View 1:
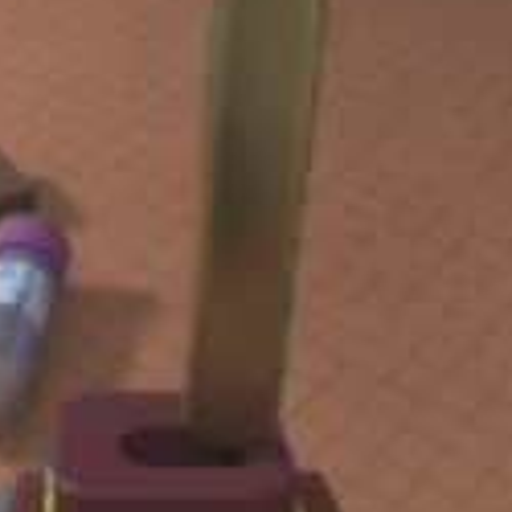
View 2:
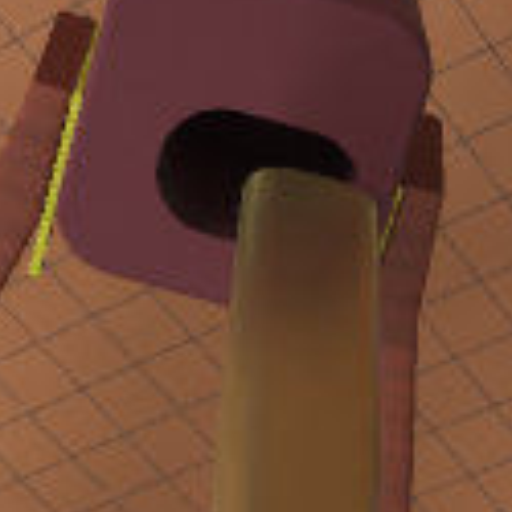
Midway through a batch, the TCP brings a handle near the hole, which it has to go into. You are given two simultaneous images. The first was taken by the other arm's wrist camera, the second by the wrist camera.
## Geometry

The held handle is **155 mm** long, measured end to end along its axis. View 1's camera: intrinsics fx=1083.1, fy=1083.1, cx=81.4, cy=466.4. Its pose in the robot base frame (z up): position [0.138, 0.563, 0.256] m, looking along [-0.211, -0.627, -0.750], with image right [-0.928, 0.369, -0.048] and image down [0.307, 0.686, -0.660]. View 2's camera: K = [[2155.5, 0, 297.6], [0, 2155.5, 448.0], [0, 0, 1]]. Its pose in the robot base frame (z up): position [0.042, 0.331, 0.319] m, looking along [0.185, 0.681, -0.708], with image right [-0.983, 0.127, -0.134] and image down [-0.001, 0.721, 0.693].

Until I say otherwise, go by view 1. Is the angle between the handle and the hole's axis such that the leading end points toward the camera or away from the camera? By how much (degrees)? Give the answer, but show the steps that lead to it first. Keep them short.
If it were straight, the handle would be seen about 65° from end-on
It's seen about 58° from end-on
Its back end leans 65 - 58 = 7° toward the camera, so its leading end points away from the camera
Answer: away, 7 degrees
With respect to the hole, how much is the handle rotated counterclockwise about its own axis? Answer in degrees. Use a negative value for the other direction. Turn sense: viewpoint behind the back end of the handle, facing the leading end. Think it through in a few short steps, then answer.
Across its leading end, its midline runs from [198, 440] to [257, 440]
Matched to the hole, that would run from [198, 440] to [257, 441]
So it's rolled about 1° counterclockwise
Answer: 1
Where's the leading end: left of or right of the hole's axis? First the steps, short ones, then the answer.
Leading end at [227, 440], hole at [191, 446]
Gap along the axis ≈ 0.4 mm
Pushed straight in, it lands at [227, 443]
Its miss has a component of 36.1 px right
Scale that way ≈ 6.82 px/mm
Offset = 36.1 / 6.82 = 5.3 mm
Answer: right
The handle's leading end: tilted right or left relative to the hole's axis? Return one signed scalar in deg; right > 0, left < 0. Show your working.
Leading end at [227, 440]
50 mm back along its center line: [258, 95]
If it were straight, that would be at [248, 85]
The difference has a component of 10.0 px right
At about 8.12 px/mm, that's 10.0 / 8.12 = 1.2 mm
Its back end leans asin(1.2 / 50) = 1° that way, so its leading end points left
Answer: -1
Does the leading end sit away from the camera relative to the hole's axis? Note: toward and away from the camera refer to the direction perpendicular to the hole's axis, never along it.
yes
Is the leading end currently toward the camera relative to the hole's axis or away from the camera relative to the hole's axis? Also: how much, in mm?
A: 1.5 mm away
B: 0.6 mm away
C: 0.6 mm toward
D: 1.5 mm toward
A
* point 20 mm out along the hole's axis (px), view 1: [196, 316]
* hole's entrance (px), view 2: [258, 183]
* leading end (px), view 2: [310, 190]
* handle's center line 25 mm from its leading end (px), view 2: [305, 296]
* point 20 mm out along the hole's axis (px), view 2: [255, 243]
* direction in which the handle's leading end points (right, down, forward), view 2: [0.02, -0.51, 0.86]
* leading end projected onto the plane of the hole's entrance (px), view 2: [310, 189]
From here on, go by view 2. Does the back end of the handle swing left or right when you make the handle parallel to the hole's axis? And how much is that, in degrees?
right, 1 degree
